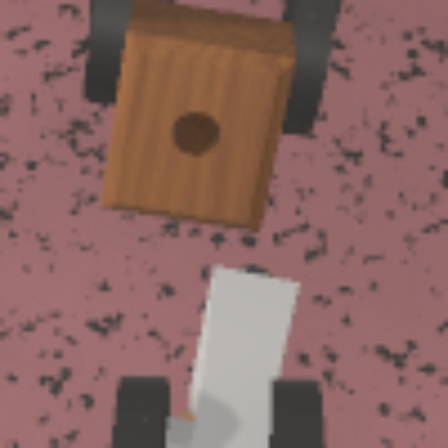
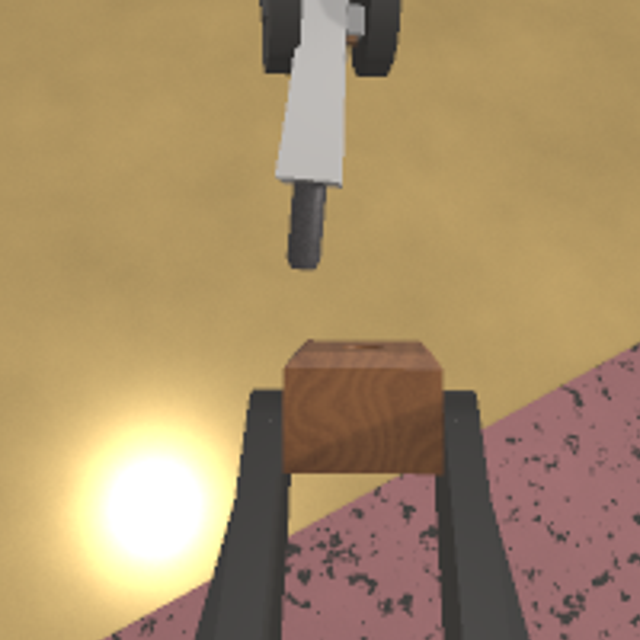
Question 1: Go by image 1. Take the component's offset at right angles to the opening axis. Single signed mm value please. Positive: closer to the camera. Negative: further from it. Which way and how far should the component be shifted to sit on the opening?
15.5

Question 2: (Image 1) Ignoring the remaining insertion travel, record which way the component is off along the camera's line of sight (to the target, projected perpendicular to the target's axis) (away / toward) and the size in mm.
Away, 15.5 mm

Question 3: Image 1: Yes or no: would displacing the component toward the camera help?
Yes

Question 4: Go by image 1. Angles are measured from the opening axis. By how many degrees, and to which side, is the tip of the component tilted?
5° to the right

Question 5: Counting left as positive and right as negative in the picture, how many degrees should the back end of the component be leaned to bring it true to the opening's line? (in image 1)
-5°

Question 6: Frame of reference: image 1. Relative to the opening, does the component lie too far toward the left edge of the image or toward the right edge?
It lies too far toward the right edge.

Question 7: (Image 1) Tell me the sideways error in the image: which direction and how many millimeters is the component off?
Right, 7.8 mm
